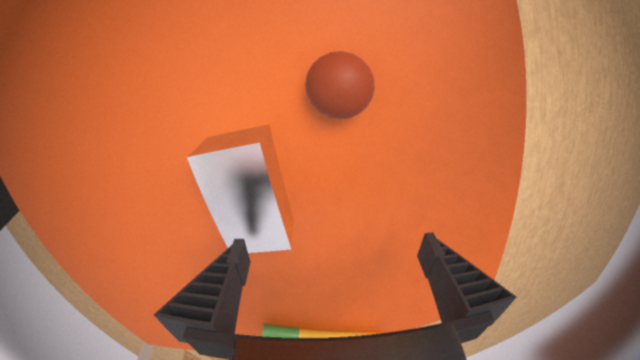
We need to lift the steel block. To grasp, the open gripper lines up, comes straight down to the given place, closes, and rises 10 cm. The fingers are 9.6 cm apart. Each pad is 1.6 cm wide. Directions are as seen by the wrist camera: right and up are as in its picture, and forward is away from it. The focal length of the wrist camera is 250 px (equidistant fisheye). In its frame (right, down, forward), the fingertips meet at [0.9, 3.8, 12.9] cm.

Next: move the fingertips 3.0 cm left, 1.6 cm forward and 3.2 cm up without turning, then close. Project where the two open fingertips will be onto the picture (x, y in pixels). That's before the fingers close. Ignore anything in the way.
[208, 190] and [364, 187]

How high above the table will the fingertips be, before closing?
0.7 cm

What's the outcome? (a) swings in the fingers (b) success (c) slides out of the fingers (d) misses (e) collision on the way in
b

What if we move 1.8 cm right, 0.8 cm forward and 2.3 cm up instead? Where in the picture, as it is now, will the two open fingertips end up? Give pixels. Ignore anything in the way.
[280, 208] and [442, 202]

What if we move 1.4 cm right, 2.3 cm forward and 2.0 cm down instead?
[279, 270] and [423, 262]

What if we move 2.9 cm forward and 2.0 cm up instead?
[259, 208] and [405, 205]

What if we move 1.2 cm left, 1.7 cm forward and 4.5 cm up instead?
[236, 169] and [394, 166]

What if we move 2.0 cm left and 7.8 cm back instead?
[120, 308] and [456, 317]

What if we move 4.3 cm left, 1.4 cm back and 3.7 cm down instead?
[178, 310] and [346, 320]

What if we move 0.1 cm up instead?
[247, 248] and [420, 243]
